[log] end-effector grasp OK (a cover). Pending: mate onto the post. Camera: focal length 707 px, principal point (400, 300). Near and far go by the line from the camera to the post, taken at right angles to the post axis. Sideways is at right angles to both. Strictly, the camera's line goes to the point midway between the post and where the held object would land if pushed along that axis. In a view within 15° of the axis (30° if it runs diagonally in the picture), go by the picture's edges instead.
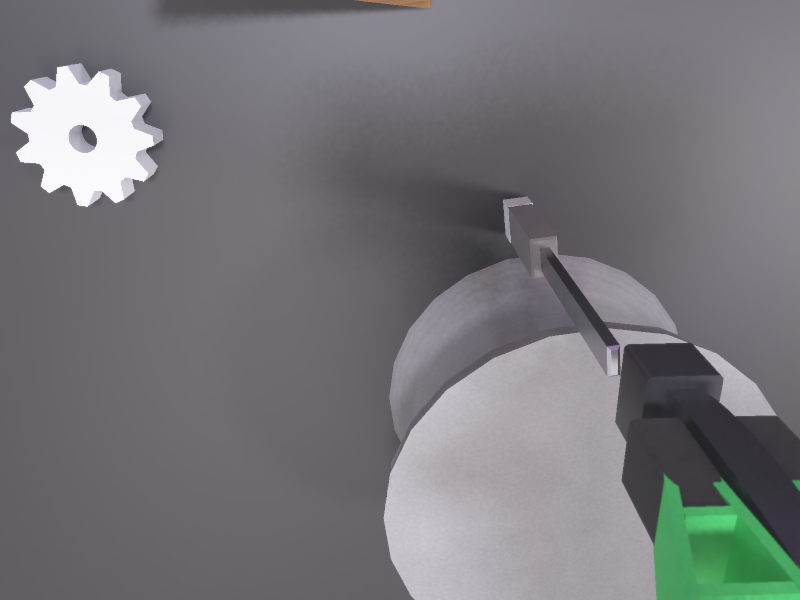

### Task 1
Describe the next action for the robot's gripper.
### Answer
Turn the cover 6.8° counterclockwise, as seen from its back end. Shift the cover 3 mm left. Then push it straight on.
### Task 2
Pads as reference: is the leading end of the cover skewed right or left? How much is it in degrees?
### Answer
0.0°
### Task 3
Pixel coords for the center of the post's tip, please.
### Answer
(614, 362)
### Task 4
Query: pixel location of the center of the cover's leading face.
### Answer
(652, 384)
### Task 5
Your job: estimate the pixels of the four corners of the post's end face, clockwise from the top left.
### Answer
(611, 350), (617, 349), (618, 374), (611, 375)
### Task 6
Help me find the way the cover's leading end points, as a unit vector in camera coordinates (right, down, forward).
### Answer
[-0.02, -0.39, 0.92]
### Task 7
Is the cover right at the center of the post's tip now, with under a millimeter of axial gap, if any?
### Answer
no
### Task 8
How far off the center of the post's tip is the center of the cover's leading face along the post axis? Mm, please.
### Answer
12 mm
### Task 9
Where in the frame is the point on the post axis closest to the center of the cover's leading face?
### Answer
(636, 394)
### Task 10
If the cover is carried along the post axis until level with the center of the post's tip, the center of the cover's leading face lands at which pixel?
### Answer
(630, 352)
